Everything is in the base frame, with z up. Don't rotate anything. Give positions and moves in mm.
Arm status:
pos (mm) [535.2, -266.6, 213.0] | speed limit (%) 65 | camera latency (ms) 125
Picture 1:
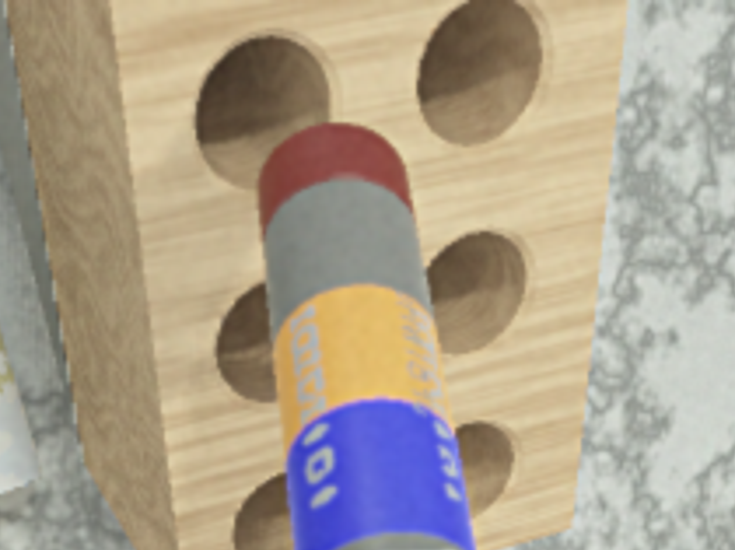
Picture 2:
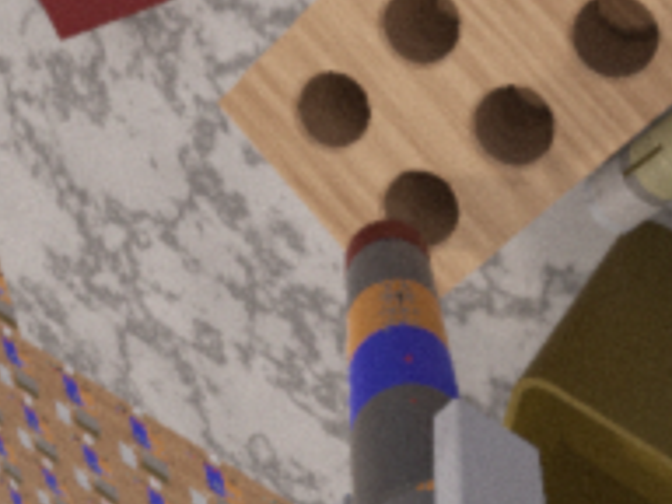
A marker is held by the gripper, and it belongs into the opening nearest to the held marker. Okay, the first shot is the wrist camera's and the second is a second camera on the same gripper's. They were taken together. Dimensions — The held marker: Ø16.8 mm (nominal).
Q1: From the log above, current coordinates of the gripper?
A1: [535.2, -266.6, 213.0]
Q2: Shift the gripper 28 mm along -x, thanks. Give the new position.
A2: [507.2, -266.6, 213.0]
